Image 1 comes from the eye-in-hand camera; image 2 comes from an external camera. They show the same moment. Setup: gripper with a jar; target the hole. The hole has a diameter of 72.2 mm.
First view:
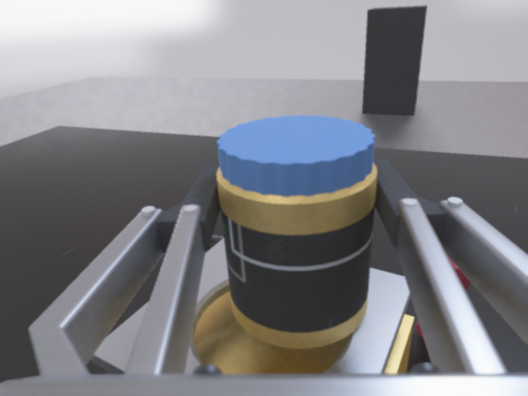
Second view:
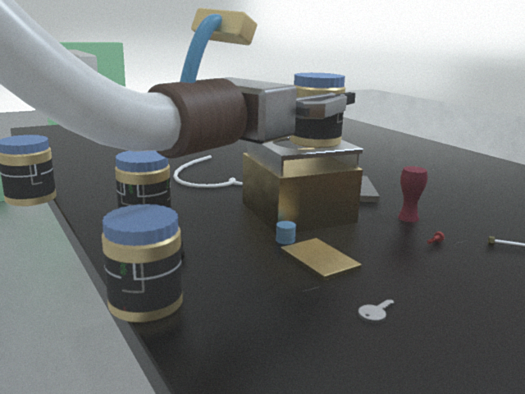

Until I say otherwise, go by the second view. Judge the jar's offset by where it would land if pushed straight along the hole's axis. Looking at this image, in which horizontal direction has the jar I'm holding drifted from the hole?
To the right.

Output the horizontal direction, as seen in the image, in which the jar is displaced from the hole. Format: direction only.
right

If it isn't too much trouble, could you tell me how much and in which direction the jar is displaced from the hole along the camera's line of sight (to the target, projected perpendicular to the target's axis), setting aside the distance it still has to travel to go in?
3.0 mm away from the camera

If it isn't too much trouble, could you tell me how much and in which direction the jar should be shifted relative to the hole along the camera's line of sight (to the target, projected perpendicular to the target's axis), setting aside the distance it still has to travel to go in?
3.0 mm toward the camera
